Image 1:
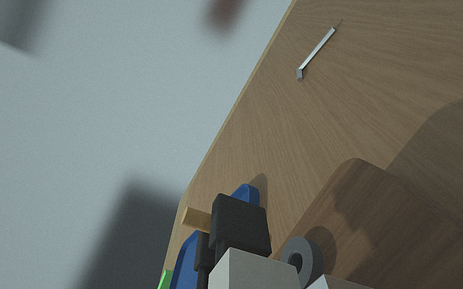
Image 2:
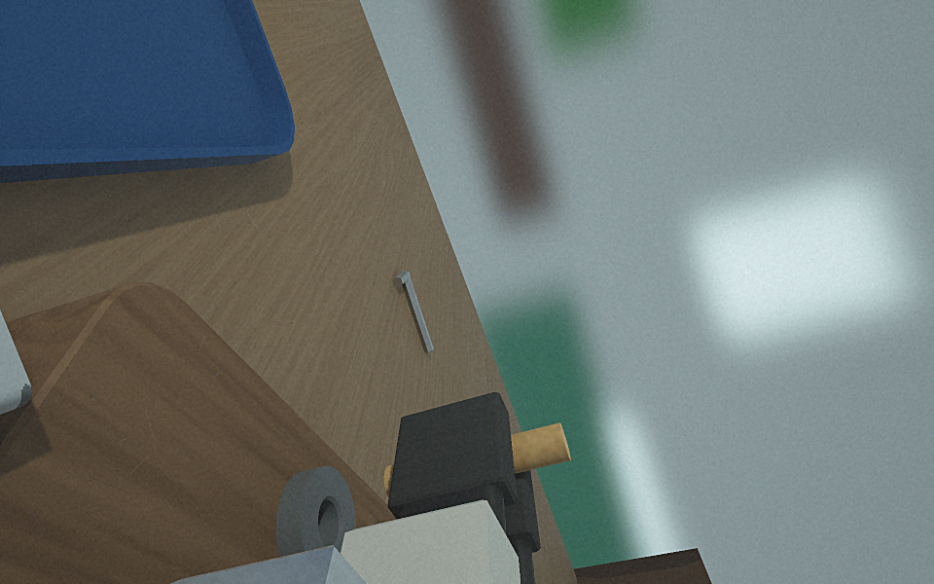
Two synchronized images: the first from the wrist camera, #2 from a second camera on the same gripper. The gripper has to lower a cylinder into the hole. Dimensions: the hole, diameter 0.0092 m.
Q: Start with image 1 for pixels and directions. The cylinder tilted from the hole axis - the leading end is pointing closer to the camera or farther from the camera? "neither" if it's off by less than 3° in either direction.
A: neither
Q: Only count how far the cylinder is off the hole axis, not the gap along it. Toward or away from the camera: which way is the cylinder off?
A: Away from the camera
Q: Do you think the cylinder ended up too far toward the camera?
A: No
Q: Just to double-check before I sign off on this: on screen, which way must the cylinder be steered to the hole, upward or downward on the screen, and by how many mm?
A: Downward, 4.8 mm
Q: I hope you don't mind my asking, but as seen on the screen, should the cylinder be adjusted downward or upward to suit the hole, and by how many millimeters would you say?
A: Downward, 4.8 mm
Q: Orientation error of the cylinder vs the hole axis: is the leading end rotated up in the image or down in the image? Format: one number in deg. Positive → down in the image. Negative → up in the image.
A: -2
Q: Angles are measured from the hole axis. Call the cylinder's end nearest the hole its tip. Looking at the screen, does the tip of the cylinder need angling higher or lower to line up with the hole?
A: Lower
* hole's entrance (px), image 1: (294,262)
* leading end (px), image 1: (267,241)
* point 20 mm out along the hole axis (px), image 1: (254,249)
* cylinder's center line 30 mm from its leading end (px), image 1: (204,221)
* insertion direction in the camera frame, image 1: [0.89, 0.39, 0.24]
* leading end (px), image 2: (391,483)
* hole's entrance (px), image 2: (331,522)
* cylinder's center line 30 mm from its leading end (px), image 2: (523,451)
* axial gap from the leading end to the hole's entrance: 13.0 mm
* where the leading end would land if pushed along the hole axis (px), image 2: (337,495)
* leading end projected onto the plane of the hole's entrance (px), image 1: (291,249)
